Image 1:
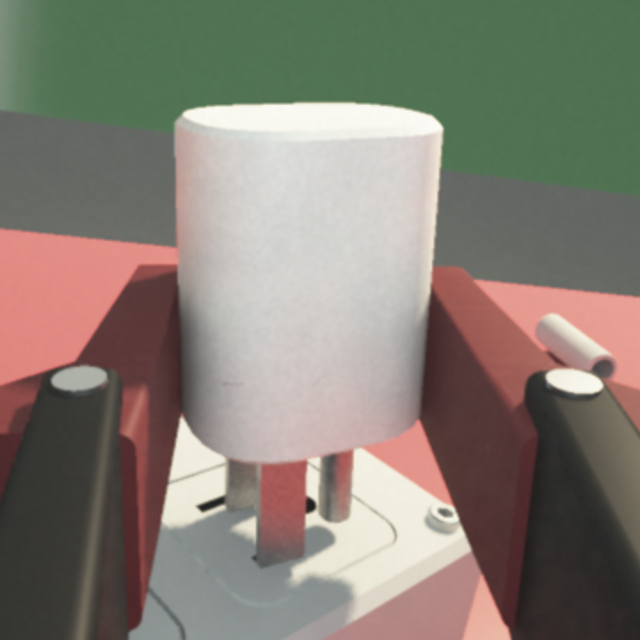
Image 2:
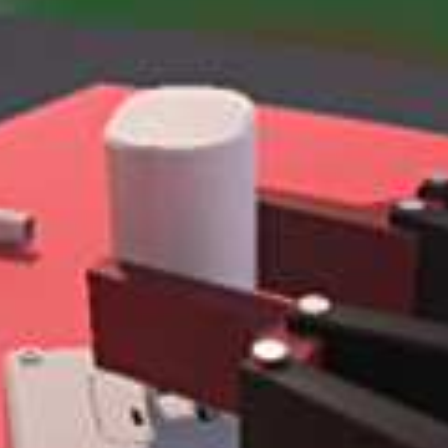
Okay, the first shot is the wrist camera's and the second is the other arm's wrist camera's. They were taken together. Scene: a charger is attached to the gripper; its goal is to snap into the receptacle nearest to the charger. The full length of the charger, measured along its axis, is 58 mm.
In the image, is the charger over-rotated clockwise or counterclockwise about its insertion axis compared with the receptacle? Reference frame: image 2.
clockwise
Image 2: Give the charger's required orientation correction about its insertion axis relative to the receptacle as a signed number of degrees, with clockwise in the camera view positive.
-20°
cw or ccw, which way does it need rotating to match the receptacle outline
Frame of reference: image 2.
ccw
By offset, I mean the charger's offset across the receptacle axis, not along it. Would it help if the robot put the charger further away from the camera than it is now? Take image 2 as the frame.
No
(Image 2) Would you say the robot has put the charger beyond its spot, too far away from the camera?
Yes
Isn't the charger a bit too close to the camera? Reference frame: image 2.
No
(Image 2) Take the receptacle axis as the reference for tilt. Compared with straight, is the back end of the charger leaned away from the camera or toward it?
Toward the camera
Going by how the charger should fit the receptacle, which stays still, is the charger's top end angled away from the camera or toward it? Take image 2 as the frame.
The top end is angled 7 degrees toward the camera.
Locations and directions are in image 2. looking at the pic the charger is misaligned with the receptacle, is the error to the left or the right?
to the right
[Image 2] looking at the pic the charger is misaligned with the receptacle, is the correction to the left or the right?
to the left
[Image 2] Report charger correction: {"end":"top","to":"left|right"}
{"end":"top","to":"right"}
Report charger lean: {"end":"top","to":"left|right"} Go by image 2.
{"end":"top","to":"left"}
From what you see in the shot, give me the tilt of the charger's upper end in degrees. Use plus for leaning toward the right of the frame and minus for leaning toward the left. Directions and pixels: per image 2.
-4°
